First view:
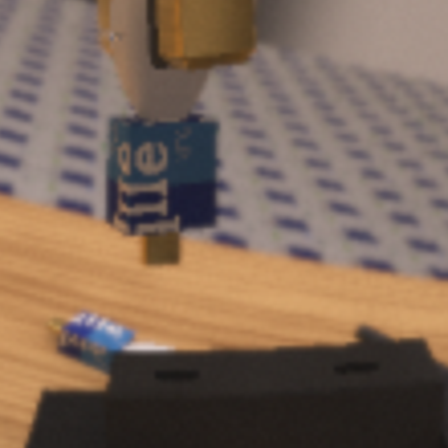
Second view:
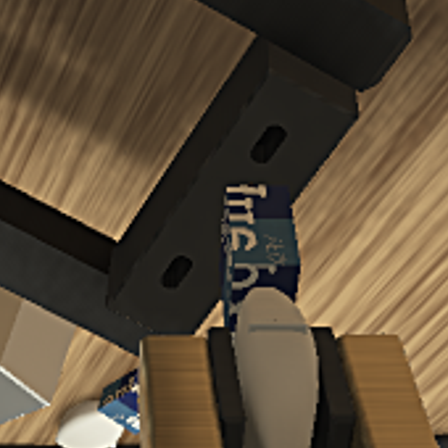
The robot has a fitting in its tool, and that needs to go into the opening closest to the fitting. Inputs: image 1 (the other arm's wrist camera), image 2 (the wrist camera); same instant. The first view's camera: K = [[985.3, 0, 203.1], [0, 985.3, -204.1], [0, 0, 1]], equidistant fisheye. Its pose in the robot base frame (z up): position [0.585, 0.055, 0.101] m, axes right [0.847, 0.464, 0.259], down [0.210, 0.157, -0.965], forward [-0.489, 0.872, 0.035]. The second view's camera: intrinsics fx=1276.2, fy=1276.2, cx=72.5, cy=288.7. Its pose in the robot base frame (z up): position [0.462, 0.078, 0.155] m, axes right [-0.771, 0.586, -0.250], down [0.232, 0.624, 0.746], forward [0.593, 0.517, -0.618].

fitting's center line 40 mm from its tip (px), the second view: (279, 443)
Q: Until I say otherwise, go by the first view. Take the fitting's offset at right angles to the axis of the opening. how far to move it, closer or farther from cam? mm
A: farther, 4 mm
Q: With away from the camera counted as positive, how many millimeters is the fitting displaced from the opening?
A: -4 mm
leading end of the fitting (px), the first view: (161, 263)
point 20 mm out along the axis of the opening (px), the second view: (271, 223)
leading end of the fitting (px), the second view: (249, 201)
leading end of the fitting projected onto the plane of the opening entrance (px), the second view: (248, 124)
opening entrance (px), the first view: (176, 375)
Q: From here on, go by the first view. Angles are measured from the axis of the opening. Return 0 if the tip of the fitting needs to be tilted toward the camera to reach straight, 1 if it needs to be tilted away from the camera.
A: 1
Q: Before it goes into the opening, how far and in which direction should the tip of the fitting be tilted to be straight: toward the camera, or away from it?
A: 6° away from the camera
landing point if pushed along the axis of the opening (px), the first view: (166, 388)
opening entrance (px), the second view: (268, 144)
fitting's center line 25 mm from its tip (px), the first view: (163, 77)
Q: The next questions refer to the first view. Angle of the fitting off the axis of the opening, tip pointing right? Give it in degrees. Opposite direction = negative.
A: -3
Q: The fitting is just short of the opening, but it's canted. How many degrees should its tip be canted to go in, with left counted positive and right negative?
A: -3°
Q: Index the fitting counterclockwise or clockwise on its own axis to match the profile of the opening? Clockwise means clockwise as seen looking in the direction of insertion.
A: clockwise
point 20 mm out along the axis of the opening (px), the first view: (171, 249)
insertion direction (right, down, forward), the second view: [0.10, -0.58, 0.81]
